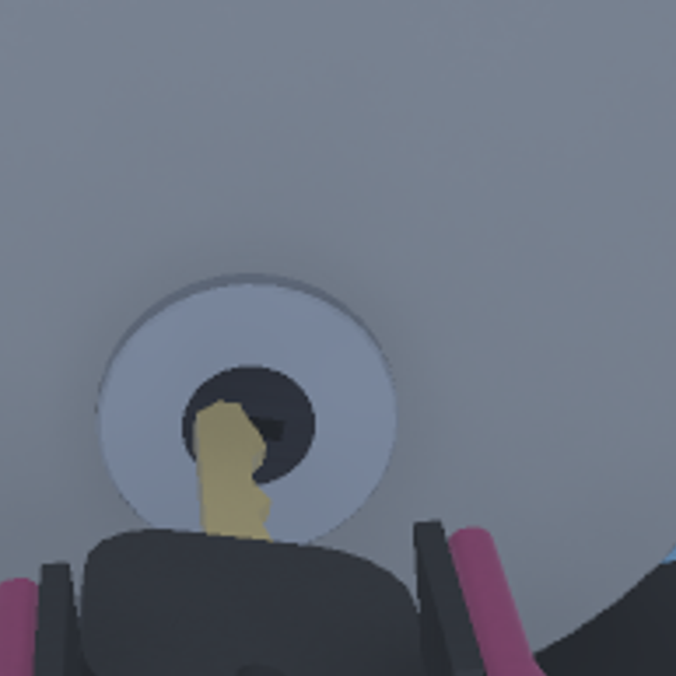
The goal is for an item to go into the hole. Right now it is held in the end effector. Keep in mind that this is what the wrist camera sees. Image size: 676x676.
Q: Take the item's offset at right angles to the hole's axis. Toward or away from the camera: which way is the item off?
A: Toward the camera
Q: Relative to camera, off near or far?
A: Near
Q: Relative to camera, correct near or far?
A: Far
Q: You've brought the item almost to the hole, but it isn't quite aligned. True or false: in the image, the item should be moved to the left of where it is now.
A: False
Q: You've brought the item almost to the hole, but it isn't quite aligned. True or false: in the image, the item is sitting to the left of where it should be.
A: True
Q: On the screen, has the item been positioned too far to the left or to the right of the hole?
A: It has been positioned too far to the left.
